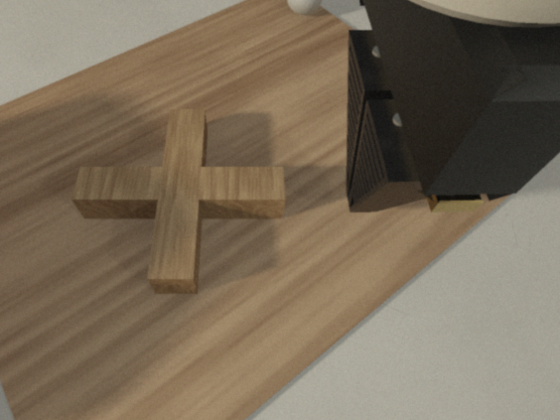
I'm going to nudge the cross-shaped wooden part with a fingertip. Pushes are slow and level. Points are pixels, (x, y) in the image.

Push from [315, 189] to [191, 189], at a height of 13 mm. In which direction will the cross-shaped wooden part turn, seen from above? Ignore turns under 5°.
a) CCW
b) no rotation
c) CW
b
